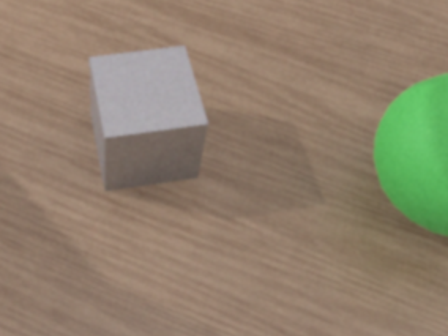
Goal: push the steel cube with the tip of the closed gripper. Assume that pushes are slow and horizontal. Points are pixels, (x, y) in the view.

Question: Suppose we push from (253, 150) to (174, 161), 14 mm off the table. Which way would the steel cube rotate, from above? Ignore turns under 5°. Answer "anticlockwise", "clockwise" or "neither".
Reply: clockwise
